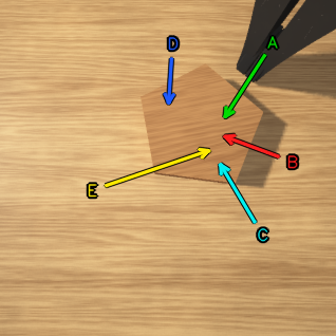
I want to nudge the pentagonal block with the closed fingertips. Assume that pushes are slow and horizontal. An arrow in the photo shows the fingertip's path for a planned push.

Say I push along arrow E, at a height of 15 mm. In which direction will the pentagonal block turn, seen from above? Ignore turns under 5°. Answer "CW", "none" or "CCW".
CCW
